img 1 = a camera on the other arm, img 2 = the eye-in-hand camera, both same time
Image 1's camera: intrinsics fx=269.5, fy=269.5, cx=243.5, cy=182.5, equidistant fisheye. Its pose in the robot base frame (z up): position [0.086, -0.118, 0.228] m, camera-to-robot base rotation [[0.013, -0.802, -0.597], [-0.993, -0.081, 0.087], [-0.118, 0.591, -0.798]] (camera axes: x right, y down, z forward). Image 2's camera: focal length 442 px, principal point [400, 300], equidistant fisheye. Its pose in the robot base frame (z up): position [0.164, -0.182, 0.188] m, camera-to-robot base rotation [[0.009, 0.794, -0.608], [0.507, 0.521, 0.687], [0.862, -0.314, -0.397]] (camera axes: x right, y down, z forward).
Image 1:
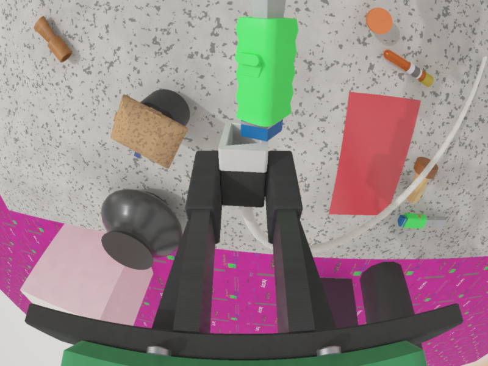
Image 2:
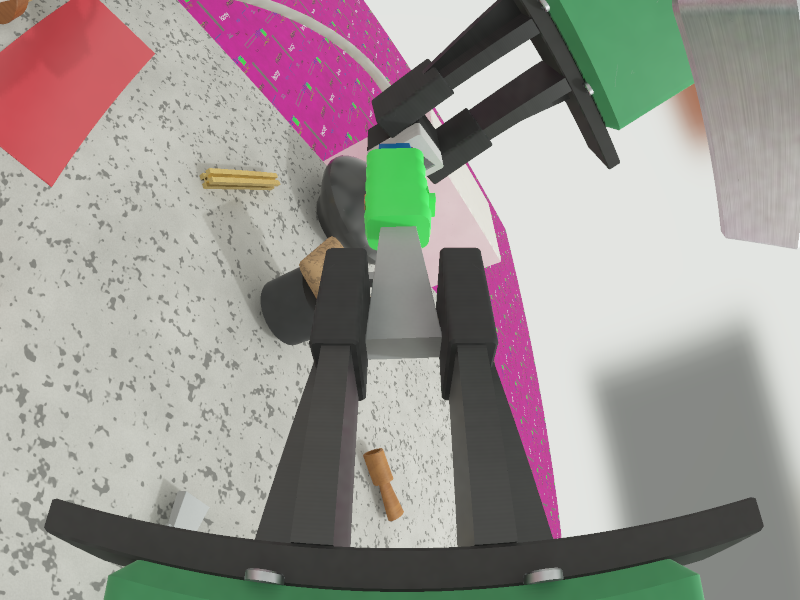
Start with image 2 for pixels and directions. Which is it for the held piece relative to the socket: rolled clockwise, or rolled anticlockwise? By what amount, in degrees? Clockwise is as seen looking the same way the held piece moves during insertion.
Clockwise, 33°
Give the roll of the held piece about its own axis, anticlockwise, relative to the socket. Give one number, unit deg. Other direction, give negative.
-33
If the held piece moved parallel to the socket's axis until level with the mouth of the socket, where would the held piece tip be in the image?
[394, 152]
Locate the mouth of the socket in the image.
[405, 165]
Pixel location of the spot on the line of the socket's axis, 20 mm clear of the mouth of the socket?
[408, 204]
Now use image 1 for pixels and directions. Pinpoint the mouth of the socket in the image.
[245, 133]
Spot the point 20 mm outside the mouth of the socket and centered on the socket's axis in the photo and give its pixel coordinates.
[246, 74]
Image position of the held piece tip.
[263, 132]
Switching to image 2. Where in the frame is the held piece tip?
[394, 154]
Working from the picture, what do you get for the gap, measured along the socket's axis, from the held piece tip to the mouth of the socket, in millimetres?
0.8 mm
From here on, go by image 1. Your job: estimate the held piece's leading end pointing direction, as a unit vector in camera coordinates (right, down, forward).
[-0.01, 0.78, 0.62]
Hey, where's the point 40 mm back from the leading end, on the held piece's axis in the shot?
[269, 5]
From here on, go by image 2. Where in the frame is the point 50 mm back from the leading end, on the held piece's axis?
[400, 274]
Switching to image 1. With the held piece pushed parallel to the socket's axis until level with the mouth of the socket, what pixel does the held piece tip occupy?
[263, 134]
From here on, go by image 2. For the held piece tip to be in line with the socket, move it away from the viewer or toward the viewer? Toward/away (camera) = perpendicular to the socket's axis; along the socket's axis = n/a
Away
